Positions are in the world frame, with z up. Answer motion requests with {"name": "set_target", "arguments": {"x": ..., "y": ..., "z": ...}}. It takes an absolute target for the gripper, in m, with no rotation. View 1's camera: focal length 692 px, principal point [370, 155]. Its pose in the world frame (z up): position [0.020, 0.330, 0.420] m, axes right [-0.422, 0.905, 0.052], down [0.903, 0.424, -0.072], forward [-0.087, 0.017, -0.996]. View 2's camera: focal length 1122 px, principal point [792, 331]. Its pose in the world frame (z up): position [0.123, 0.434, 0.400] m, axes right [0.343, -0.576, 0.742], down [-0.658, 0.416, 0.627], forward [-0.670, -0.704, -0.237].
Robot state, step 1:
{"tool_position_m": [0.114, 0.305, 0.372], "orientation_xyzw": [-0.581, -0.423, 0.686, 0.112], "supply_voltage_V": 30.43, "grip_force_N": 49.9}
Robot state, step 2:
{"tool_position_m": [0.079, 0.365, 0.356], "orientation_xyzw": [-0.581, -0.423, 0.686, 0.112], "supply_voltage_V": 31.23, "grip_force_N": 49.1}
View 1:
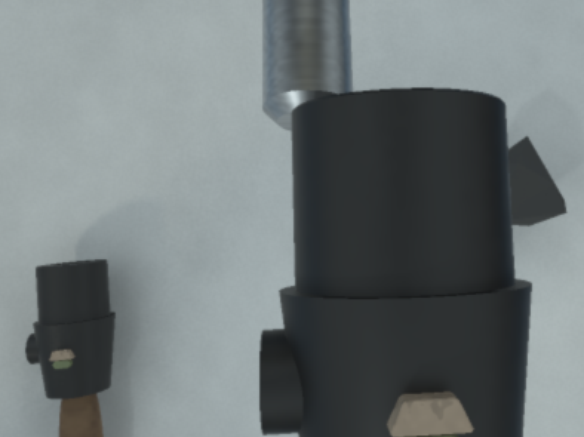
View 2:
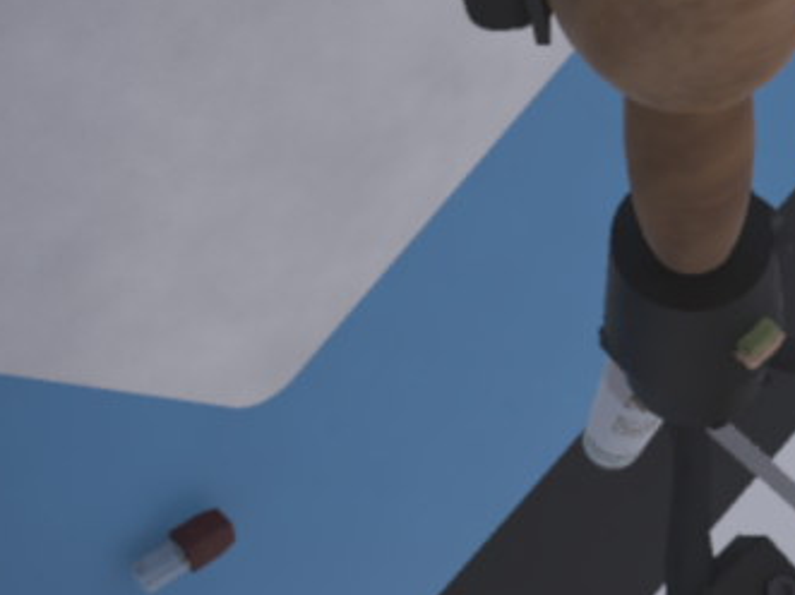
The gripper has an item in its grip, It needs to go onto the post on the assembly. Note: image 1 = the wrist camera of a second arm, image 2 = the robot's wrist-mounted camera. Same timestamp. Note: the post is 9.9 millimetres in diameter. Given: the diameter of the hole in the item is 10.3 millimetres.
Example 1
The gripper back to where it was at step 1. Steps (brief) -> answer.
Now at [0.079, 0.365, 0.356]
Move by [0.035, -0.060, 0.016]
x: 0.079 + 0.035 = 0.114
y: 0.365 - 0.060 = 0.305
z: 0.356 + 0.016 = 0.372
=> {"name": "set_target", "arguments": {"x": 0.114, "y": 0.305, "z": 0.372}}
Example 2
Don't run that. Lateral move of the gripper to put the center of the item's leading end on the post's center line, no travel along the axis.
{"name": "set_target", "arguments": {"x": 0.085, "y": 0.358, "z": 0.348}}
